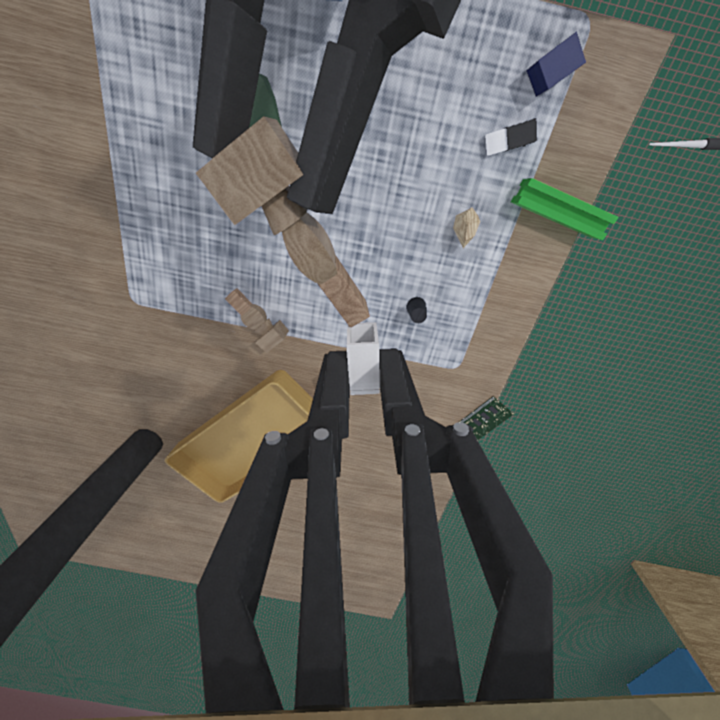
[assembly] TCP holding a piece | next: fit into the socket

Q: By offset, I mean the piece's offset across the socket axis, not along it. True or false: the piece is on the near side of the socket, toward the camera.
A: False
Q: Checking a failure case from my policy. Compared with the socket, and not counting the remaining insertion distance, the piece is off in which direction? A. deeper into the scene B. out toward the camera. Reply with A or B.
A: A
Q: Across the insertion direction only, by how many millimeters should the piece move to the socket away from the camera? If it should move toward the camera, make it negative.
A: -8 mm
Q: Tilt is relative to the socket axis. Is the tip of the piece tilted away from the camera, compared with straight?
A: Yes
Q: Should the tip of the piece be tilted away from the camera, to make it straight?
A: No
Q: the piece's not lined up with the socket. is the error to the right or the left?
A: to the left
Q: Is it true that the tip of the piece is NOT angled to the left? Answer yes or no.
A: yes
